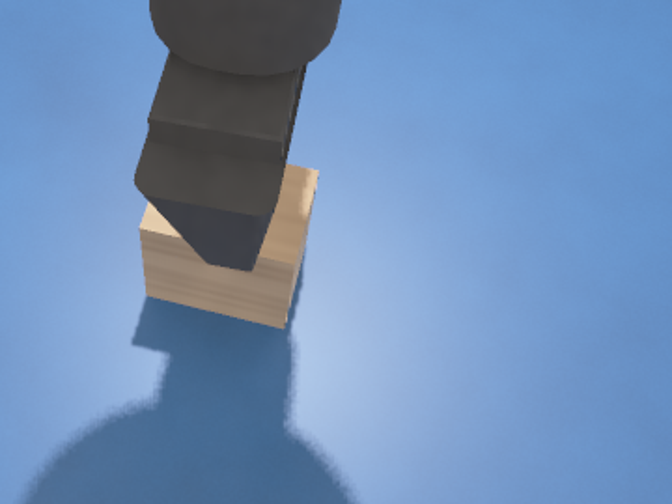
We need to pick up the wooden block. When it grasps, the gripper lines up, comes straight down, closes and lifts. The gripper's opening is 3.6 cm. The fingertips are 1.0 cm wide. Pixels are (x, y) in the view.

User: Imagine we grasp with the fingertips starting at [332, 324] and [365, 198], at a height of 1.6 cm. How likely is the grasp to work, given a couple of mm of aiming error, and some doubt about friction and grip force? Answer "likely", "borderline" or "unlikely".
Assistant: unlikely
